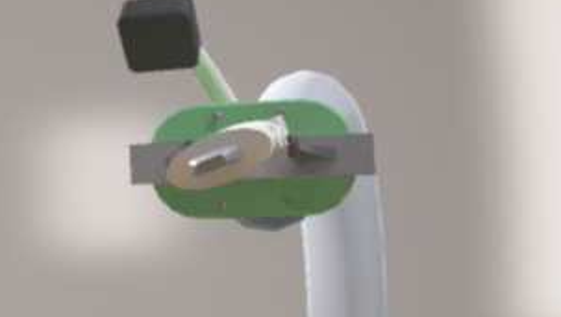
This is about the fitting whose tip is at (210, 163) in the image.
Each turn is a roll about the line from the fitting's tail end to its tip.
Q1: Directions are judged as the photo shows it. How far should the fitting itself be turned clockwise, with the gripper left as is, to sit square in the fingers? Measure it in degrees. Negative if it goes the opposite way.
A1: +18

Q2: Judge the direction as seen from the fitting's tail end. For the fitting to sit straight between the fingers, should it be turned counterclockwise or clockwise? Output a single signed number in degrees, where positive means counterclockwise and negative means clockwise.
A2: +18

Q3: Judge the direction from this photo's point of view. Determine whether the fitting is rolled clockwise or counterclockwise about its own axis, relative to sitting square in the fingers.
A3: counterclockwise
